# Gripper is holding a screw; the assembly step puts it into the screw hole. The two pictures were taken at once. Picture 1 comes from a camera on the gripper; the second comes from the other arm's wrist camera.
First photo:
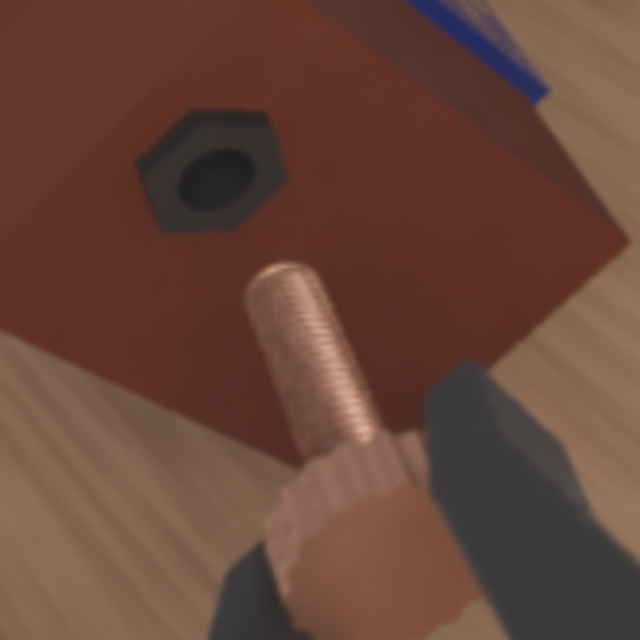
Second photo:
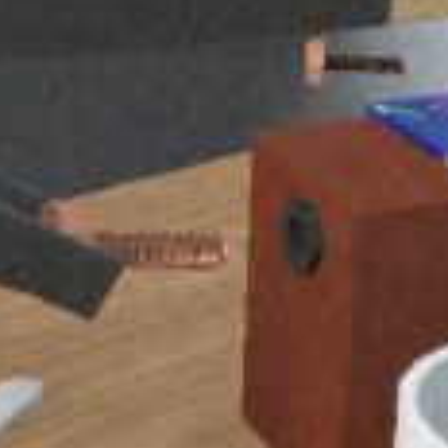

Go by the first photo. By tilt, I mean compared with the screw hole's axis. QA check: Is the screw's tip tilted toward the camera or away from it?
The tip is tilted 9.2° away from the camera.
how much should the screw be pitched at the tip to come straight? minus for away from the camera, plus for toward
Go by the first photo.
+9.2°
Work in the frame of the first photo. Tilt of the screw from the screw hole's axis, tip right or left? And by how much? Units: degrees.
Right, 3.0°
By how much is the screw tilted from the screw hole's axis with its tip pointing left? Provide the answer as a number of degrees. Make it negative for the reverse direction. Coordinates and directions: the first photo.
-3.0
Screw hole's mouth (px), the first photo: (217, 180)
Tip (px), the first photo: (282, 293)
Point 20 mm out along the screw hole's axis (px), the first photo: (281, 308)
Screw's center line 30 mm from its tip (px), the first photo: (367, 500)
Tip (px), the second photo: (218, 251)
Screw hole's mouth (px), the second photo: (295, 237)
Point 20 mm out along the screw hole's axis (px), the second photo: (209, 249)
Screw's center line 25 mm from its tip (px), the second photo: (109, 250)
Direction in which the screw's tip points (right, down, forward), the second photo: [0.93, 0.03, 0.36]
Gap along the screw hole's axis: 18.2 mm
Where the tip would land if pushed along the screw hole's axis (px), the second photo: (297, 240)
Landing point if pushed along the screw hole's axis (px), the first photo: (224, 177)
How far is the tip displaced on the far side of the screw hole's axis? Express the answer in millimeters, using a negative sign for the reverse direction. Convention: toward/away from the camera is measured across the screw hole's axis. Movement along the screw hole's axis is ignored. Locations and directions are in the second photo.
-0.5
